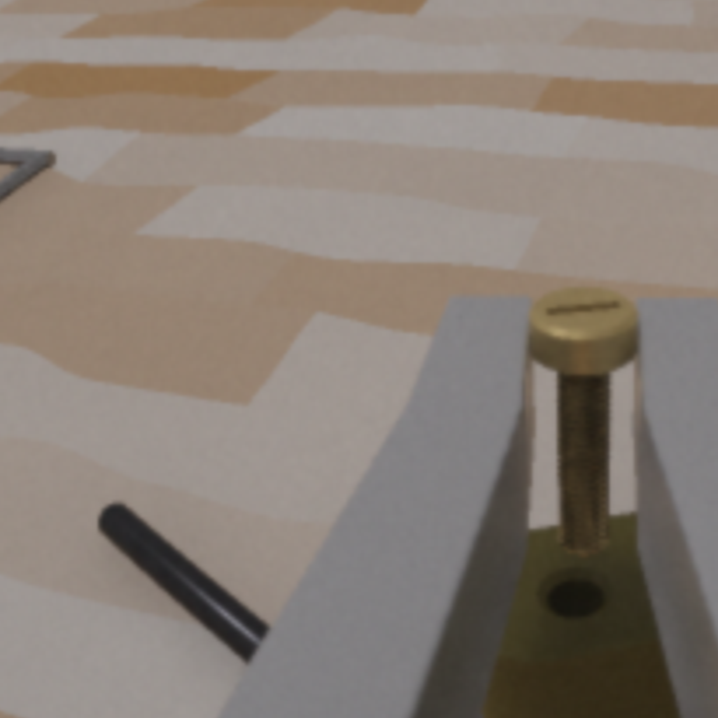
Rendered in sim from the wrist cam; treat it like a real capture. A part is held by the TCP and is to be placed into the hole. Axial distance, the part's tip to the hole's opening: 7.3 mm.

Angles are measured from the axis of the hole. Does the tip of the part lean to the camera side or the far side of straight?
It leans to the camera side, by 3°.
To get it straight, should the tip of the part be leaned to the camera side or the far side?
Lean it 3° to the far side.
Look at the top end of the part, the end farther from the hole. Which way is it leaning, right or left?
Right
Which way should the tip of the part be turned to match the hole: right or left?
Right
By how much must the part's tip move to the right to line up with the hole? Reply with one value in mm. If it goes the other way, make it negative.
-1.5
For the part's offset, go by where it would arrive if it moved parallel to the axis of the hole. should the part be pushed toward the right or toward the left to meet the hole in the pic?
toward the left
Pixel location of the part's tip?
(583, 540)
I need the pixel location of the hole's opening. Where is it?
(575, 592)
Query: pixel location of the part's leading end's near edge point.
(585, 555)
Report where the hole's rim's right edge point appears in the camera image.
(604, 589)
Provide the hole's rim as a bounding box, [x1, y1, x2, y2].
[545, 572, 604, 611]
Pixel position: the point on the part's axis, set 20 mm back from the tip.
(583, 391)
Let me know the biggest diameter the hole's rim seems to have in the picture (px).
59 px
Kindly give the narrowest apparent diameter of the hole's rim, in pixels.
39 px
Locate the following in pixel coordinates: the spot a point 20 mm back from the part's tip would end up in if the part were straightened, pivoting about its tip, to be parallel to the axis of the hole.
(573, 397)
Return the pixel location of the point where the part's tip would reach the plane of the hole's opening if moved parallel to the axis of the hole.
(587, 587)
